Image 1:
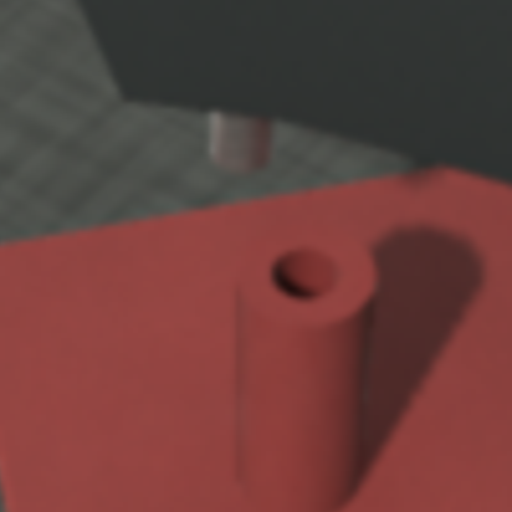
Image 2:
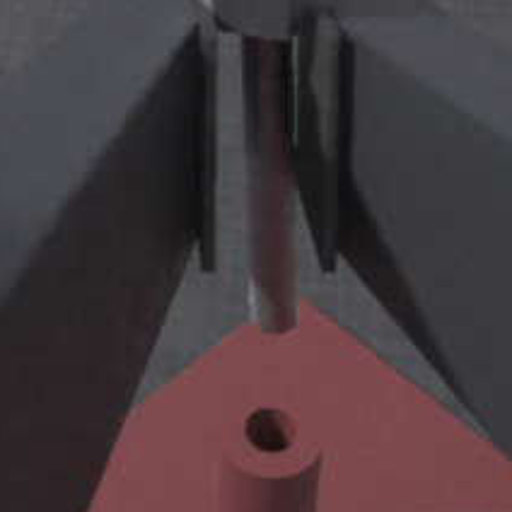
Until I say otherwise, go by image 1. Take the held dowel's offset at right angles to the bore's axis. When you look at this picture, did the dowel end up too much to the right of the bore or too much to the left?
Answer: left
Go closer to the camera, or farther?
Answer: Closer.
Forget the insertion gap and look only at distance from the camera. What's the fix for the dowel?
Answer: Move it toward the camera.
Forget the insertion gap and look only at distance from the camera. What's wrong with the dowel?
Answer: Too far from the camera.
